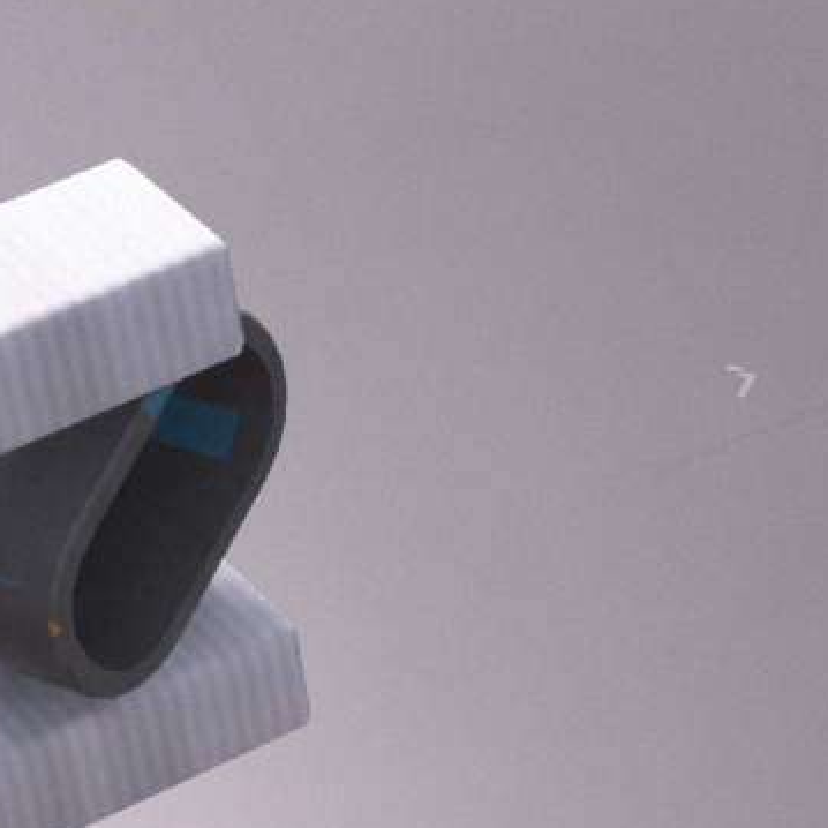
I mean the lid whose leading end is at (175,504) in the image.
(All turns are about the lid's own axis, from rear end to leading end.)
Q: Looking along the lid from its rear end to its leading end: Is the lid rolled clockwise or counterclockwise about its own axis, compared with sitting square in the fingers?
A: clockwise

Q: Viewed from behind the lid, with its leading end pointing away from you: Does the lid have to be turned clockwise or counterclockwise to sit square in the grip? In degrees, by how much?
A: 26° counterclockwise

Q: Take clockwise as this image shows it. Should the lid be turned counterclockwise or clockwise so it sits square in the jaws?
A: clockwise
